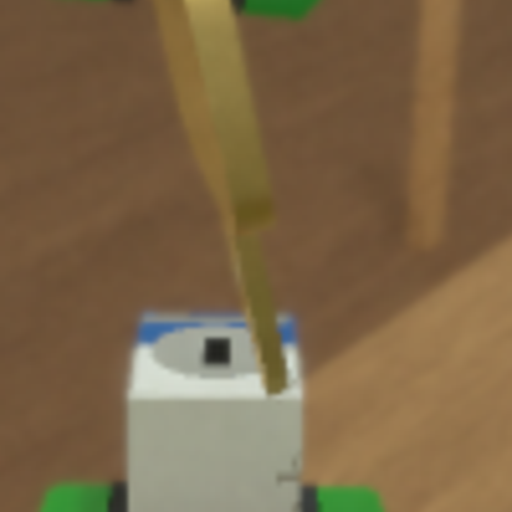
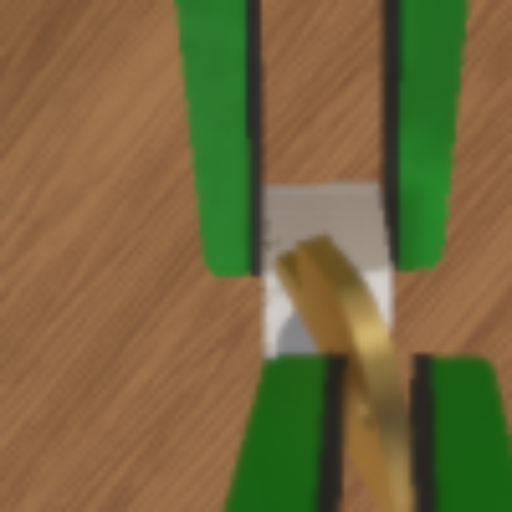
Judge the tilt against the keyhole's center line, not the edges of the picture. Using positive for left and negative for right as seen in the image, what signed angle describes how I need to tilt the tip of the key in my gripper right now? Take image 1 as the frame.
12°
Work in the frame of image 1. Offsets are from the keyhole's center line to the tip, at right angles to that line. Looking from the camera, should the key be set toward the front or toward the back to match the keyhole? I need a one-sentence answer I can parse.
It should be set toward the back.
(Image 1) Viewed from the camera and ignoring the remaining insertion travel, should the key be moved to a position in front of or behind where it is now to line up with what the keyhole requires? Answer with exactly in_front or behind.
behind
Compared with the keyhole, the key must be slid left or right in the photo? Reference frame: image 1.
Left
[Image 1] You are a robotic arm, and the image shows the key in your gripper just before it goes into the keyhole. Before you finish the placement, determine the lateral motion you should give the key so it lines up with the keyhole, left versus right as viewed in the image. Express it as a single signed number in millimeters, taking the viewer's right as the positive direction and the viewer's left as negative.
-5.3 mm
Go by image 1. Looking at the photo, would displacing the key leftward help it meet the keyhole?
Yes
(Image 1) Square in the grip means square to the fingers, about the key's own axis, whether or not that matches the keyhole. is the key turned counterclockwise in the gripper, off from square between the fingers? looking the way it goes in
yes
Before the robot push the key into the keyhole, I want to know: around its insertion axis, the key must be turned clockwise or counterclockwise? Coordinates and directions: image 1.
Clockwise
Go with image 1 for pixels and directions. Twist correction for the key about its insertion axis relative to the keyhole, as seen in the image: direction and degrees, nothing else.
clockwise 11°
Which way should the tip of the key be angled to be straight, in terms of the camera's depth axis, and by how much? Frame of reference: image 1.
Toward the camera, 11°
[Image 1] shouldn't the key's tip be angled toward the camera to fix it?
yes
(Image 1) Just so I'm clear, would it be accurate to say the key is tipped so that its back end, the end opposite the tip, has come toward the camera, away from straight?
Yes
